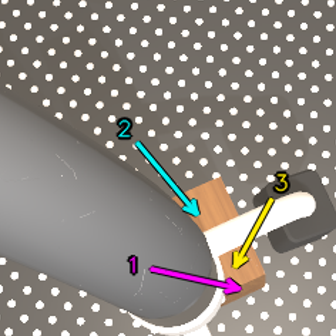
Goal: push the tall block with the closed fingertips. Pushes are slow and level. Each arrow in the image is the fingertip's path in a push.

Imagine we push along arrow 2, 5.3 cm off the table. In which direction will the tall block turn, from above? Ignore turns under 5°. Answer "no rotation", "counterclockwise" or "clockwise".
no rotation
